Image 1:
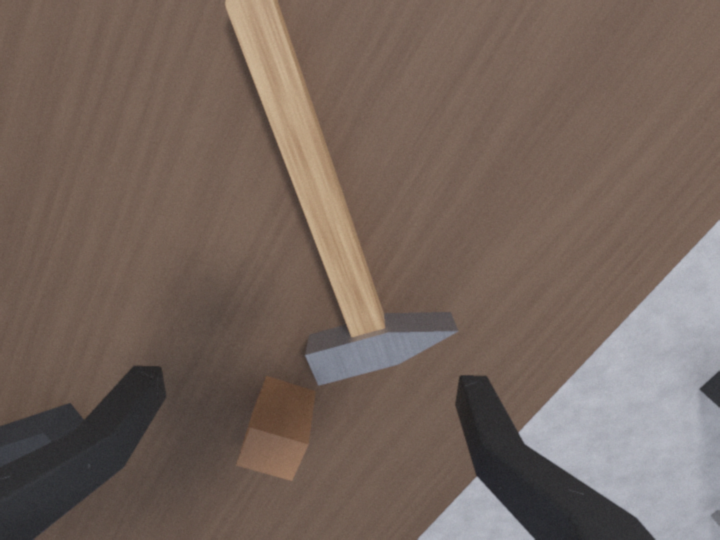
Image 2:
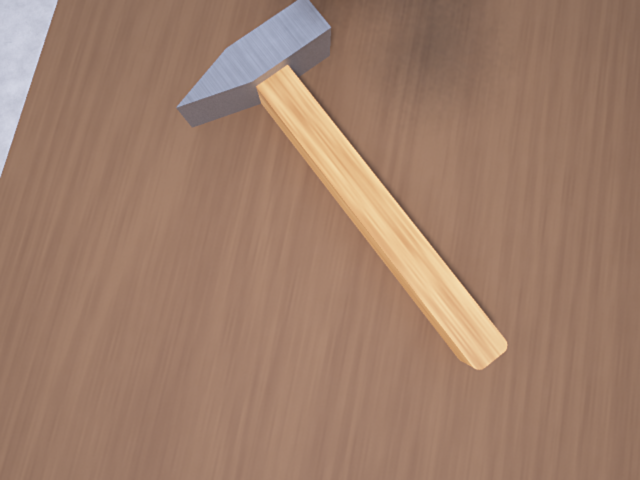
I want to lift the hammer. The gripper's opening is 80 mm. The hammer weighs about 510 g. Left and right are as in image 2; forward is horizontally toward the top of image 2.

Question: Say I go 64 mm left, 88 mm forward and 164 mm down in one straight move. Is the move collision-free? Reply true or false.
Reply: false
